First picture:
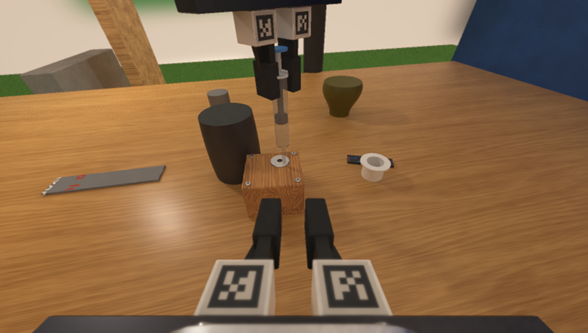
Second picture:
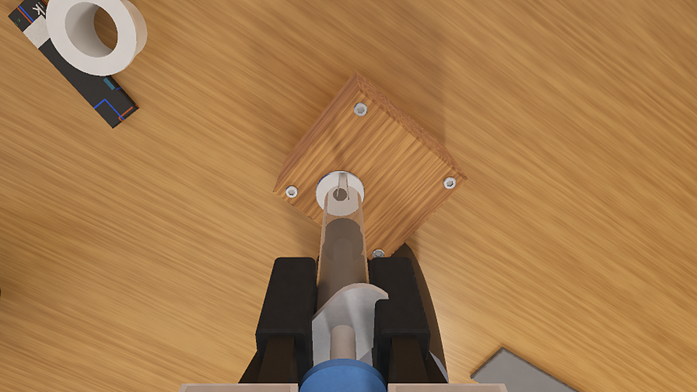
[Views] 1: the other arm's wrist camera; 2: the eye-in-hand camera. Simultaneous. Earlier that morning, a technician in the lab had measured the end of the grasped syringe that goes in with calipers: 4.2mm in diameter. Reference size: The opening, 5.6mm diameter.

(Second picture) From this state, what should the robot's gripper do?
Shift the grasped syringe 1.1 mm left and 8.1 mm to the far side. Then guide it straight in.
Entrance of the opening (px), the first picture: (279, 160)
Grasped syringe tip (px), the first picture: (284, 162)
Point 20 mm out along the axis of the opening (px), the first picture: (278, 143)
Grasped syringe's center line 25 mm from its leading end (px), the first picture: (282, 141)
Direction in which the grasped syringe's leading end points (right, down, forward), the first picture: [0.02, 0.77, 0.64]
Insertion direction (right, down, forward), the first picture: [0.02, 0.77, 0.64]
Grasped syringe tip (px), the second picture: (343, 177)
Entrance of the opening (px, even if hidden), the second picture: (340, 194)
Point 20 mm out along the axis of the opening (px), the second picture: (339, 218)
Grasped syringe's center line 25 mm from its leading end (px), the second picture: (343, 205)
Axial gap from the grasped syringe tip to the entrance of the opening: 2.0 mm
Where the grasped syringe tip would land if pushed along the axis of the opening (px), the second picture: (343, 175)
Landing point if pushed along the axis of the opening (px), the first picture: (284, 164)
